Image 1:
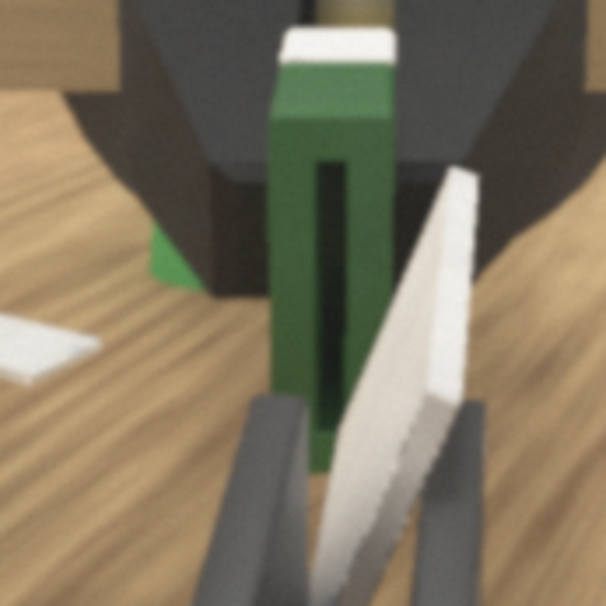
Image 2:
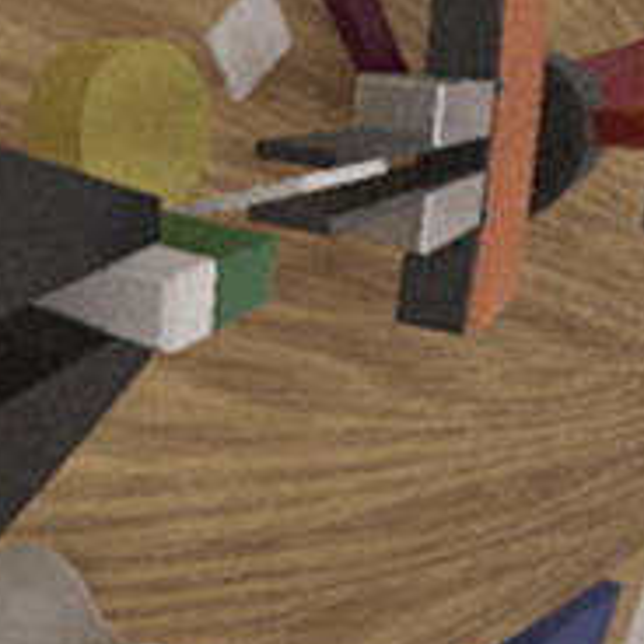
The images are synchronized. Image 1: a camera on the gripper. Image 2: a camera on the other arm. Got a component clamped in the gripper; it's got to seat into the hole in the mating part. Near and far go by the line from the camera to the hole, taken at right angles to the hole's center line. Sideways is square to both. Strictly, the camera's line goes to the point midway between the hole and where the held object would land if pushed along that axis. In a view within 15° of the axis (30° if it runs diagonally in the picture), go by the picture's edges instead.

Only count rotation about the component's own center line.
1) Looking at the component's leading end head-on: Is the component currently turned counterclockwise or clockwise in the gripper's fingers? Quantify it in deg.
counterclockwise, 21°
